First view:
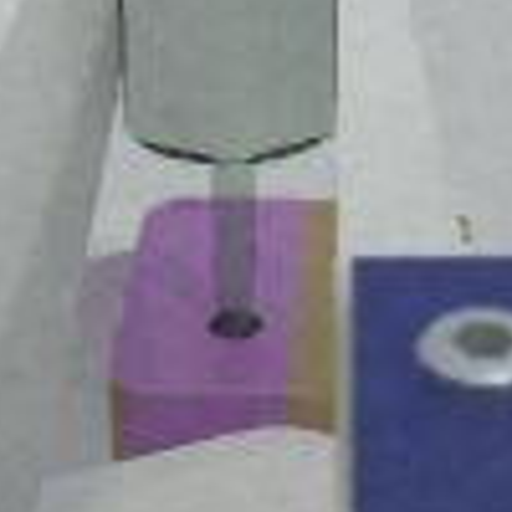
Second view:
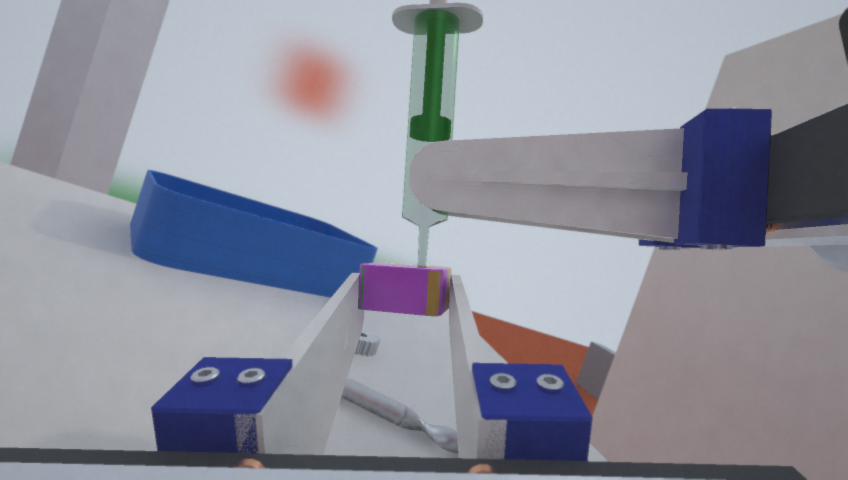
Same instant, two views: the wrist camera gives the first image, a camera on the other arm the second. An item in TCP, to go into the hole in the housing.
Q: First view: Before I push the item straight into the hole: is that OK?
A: Yes. It's lined up and straight, so guide it straight in.
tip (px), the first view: x=235, y=323
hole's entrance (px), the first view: x=235, y=324
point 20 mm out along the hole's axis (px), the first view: x=231, y=88
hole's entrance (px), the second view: x=421, y=267
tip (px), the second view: x=421, y=266
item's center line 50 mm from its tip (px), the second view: x=430, y=131
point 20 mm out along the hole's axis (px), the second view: x=425, y=212
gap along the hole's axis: 0.2 mm
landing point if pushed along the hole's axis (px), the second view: x=421, y=267
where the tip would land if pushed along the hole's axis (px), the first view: x=235, y=324
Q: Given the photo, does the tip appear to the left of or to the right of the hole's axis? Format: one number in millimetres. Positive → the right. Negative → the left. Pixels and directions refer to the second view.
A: 0.0
